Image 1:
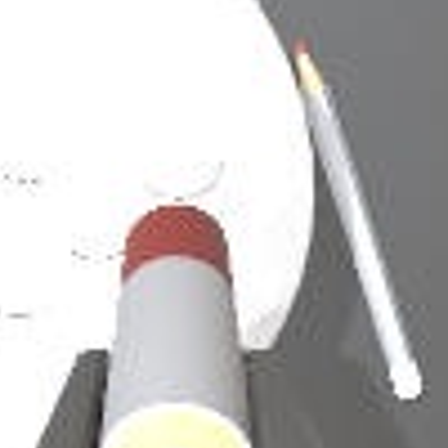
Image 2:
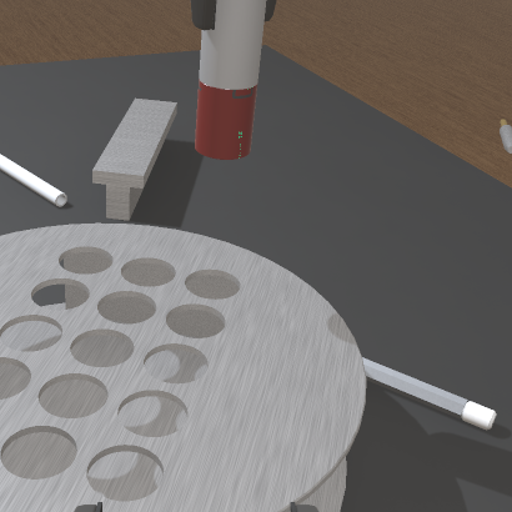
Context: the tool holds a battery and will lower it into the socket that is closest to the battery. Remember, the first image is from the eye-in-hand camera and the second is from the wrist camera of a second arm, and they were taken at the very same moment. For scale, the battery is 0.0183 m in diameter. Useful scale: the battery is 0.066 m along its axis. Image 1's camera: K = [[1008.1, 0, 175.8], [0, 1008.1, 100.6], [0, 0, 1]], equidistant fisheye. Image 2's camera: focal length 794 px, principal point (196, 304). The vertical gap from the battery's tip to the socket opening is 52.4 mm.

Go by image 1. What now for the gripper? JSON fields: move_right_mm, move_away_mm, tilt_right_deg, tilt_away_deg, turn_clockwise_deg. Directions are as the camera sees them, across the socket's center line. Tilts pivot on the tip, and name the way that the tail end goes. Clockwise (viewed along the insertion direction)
{"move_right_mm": 0.7, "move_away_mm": -0.1, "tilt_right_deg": 0, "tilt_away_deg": 0, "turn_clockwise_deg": 0}
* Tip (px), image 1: (176, 251)
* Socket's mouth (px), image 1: (179, 158)
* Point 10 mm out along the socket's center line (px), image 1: (179, 172)
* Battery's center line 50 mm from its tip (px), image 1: (176, 403)
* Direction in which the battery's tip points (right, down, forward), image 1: [0.00, -0.26, 0.97]
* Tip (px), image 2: (222, 149)
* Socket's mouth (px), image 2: (212, 283)
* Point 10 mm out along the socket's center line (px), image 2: (214, 260)
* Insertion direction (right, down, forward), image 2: [-0.06, 0.83, 0.56]
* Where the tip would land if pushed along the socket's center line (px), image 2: (211, 284)
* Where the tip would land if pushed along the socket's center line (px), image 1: (176, 158)
